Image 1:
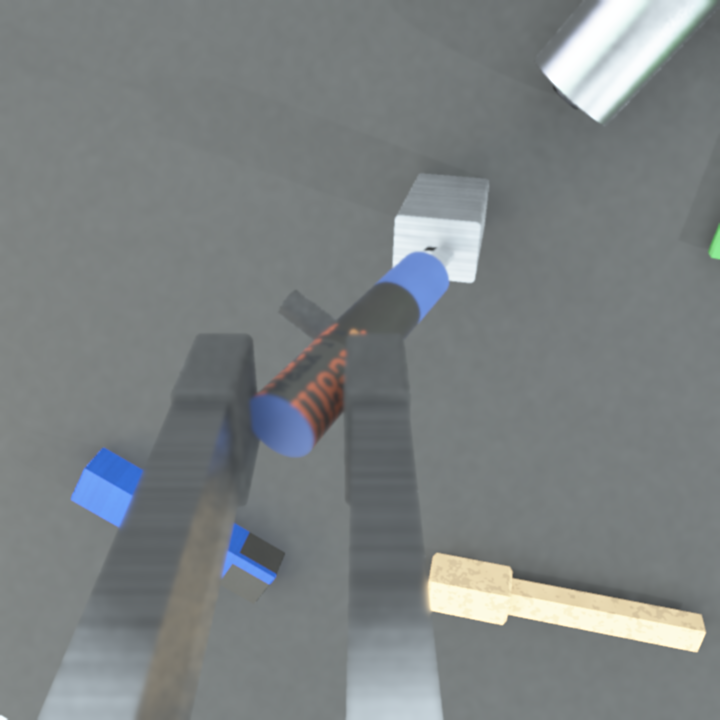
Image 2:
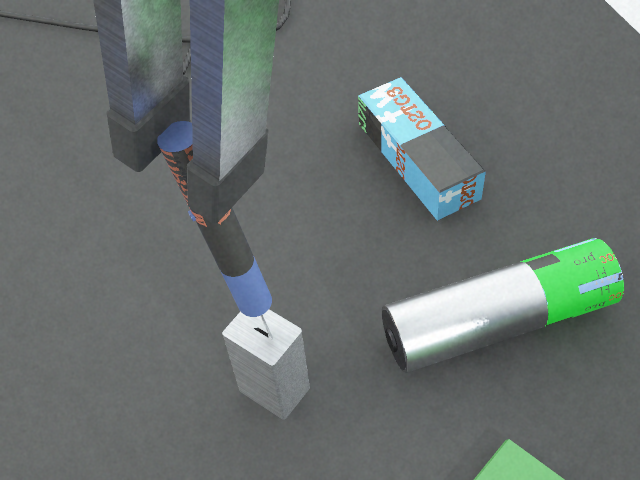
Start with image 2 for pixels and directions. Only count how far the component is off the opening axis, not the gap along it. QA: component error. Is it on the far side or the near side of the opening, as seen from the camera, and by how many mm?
Near side, 1.8 mm
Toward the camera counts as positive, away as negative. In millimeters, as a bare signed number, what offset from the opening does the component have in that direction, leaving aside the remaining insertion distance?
1.8
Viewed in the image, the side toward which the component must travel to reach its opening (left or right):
Left
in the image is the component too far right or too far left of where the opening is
too far right
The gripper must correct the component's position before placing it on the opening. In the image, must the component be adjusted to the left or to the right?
To the left
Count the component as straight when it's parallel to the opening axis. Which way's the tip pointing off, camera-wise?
Toward the camera.
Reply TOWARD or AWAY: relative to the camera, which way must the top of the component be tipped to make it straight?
TOWARD
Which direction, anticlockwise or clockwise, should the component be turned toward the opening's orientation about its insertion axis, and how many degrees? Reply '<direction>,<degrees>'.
anticlockwise,28
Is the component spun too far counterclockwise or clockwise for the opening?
Clockwise
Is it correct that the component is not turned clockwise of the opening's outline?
No
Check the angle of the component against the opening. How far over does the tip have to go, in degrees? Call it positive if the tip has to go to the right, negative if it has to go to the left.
-9°
